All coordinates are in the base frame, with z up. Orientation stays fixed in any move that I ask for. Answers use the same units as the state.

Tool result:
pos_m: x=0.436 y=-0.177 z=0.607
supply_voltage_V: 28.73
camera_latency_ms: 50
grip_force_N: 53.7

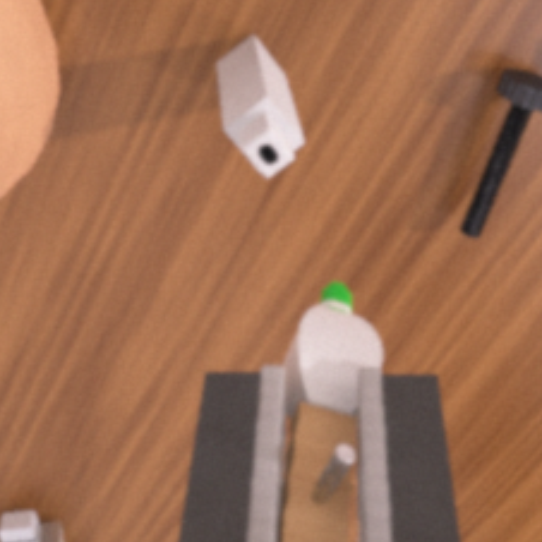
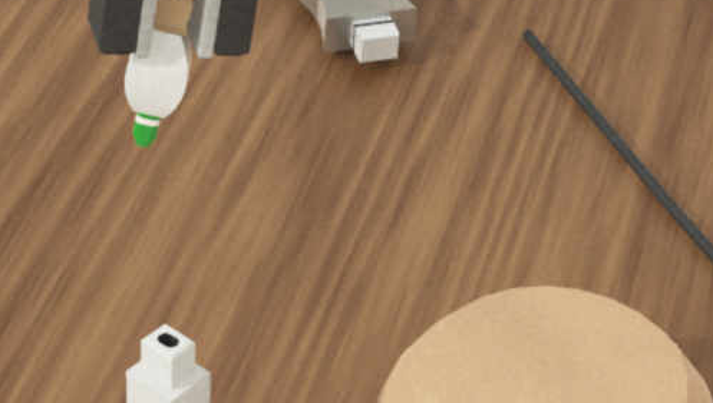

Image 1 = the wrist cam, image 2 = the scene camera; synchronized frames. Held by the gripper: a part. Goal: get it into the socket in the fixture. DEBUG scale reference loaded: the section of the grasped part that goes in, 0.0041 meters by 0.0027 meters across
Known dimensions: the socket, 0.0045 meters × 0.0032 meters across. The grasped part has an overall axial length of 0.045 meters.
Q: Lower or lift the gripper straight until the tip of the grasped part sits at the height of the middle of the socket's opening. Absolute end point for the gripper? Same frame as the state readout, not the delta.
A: x=0.436 y=-0.177 z=0.558

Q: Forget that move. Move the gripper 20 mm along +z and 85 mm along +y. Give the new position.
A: x=0.436 y=-0.092 z=0.627
